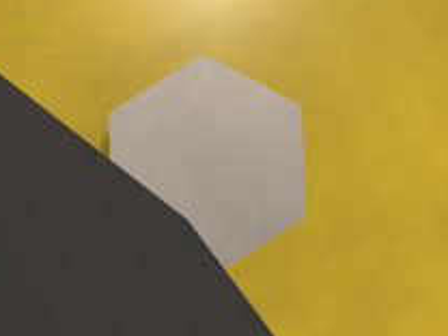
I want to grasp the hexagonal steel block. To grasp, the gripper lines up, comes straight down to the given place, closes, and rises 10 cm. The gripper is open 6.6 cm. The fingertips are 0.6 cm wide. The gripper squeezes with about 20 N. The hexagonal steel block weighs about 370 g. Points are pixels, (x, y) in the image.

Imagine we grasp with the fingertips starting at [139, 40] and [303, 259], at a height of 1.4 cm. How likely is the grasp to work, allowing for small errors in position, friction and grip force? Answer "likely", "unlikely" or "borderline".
likely
